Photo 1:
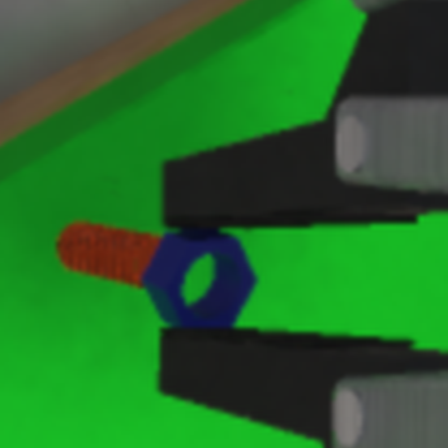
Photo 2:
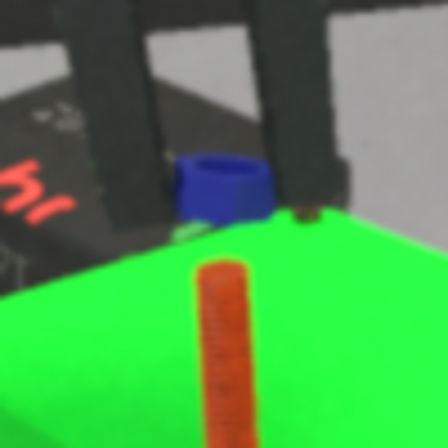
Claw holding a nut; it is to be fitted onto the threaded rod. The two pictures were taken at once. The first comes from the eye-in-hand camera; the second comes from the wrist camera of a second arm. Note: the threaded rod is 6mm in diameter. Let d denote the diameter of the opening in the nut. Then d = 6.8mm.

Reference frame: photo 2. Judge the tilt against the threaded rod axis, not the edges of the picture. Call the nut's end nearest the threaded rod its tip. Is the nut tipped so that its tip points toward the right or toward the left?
Its tip points toward the left.

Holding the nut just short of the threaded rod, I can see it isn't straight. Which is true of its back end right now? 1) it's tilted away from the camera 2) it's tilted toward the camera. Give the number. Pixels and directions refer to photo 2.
1

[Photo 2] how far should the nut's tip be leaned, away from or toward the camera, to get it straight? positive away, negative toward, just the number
+5°
